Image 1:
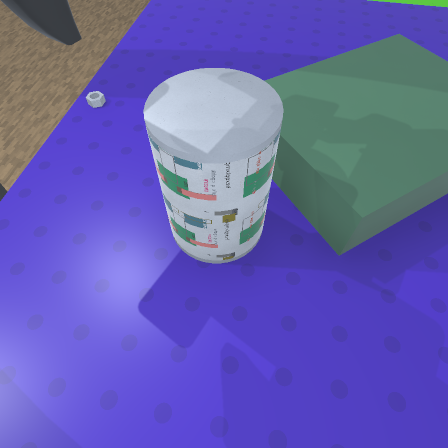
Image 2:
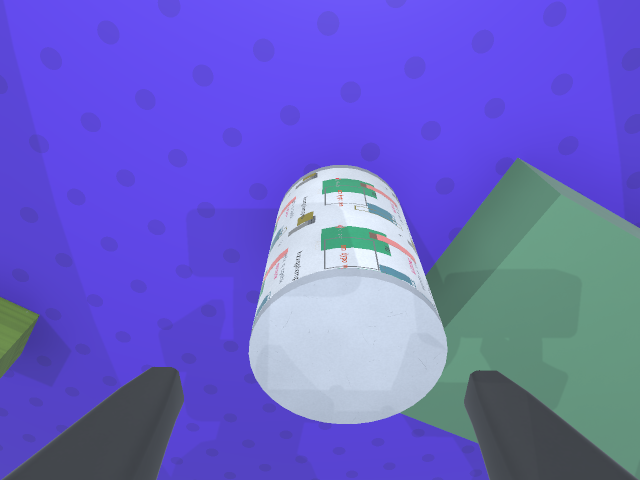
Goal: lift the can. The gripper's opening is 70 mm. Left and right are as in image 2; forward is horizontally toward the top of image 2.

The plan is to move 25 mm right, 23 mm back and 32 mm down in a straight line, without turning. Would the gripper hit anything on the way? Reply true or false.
false
